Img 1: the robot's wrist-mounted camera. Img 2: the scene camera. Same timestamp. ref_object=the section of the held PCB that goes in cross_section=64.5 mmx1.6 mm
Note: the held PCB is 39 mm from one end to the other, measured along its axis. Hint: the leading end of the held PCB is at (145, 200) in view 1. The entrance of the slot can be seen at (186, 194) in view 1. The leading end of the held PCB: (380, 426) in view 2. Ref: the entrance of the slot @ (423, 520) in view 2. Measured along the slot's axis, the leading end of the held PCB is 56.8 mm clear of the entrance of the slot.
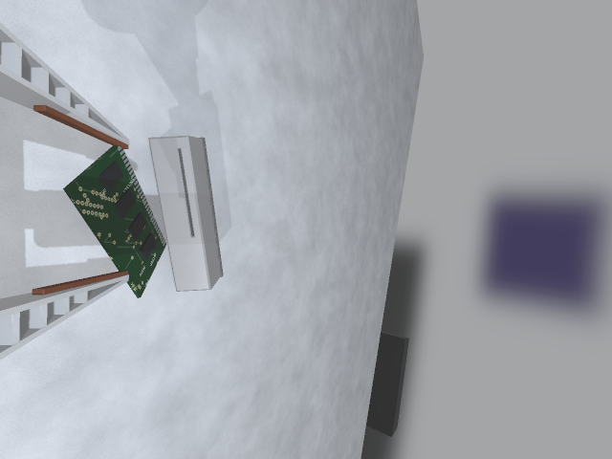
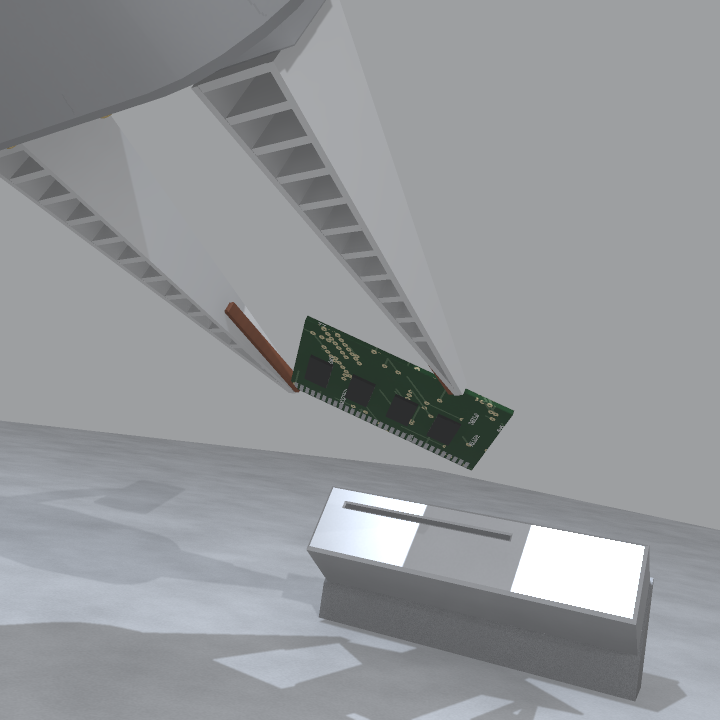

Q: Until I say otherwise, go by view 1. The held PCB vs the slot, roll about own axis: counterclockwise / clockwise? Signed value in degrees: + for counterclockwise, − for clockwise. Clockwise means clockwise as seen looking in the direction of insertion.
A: -3
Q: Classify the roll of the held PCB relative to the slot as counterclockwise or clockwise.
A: Clockwise
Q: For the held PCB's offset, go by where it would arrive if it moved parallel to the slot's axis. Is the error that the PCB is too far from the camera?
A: No
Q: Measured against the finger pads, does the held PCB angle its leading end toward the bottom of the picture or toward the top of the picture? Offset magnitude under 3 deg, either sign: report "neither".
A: Up
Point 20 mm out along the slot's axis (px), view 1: (173, 197)
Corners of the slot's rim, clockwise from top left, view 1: (177, 150), (180, 150), (193, 235), (191, 235)
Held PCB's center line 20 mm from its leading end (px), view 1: (128, 224)
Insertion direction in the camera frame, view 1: [-0.01, -0.24, 0.97]
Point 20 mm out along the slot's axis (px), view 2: (412, 492)
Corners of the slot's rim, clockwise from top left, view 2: (347, 502), (508, 534), (506, 539), (346, 507)
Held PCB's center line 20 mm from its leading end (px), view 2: (394, 396)
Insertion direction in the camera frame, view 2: [0.27, 0.62, 0.73]
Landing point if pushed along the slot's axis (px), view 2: (418, 512)
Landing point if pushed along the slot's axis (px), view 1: (189, 190)
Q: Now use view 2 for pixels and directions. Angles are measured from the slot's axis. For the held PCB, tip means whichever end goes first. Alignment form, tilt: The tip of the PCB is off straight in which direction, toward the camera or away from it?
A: The tip is off straight by 17° away from the camera.
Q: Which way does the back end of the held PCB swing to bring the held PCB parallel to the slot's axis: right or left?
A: Left
